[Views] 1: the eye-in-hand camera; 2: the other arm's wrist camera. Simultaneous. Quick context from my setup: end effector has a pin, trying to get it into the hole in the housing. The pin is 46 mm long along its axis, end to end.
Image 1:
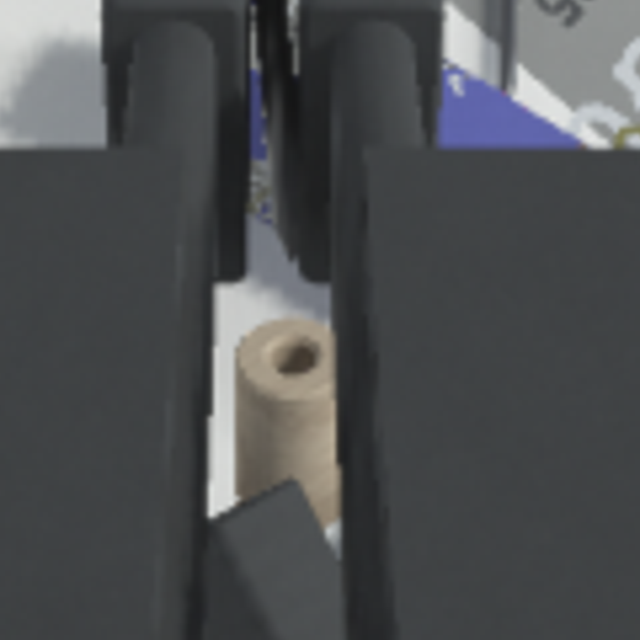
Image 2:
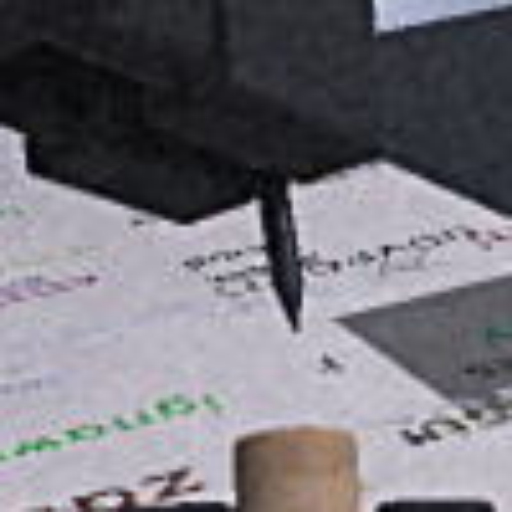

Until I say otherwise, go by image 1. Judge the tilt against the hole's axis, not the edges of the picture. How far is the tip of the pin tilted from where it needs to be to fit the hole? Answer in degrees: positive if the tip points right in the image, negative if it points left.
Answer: +4°
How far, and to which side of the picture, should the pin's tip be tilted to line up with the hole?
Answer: 4° to the left
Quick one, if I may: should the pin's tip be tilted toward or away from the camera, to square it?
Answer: Toward
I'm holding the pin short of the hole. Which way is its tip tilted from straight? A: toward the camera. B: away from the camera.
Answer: B
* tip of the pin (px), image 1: (293, 263)
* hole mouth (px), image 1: (292, 354)
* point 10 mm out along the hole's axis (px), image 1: (293, 264)
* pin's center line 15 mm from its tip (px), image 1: (281, 125)
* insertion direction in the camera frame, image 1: [0.00, 0.85, 0.53]
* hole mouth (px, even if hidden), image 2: (293, 439)
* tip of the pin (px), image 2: (295, 331)
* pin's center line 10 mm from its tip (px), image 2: (276, 214)
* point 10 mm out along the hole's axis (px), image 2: (286, 318)
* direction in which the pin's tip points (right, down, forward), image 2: [0.16, 0.98, -0.10]
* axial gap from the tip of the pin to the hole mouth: 9 mm
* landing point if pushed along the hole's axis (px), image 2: (303, 441)
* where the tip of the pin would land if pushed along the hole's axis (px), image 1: (292, 345)
